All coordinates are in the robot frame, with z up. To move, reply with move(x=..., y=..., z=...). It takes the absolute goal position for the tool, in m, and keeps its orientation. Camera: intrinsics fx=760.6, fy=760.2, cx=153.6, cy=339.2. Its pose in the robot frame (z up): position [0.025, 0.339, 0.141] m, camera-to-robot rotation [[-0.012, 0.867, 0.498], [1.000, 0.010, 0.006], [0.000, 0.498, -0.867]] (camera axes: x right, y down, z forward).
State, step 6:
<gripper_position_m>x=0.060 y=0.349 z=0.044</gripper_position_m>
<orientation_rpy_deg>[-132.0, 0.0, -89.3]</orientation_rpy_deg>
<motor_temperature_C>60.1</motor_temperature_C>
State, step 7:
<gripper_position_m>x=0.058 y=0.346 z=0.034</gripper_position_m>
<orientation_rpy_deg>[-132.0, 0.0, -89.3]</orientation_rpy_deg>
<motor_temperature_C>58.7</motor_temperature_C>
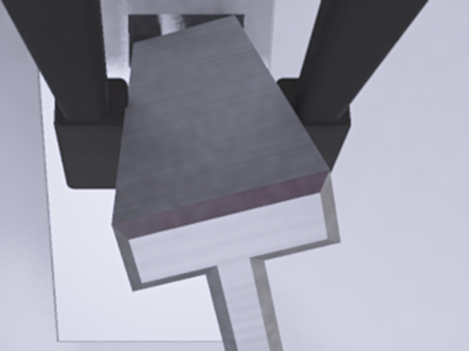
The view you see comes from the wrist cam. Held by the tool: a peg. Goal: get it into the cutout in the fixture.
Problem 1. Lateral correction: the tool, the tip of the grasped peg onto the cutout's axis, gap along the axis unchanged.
move(x=0.058, y=0.344, z=0.034)
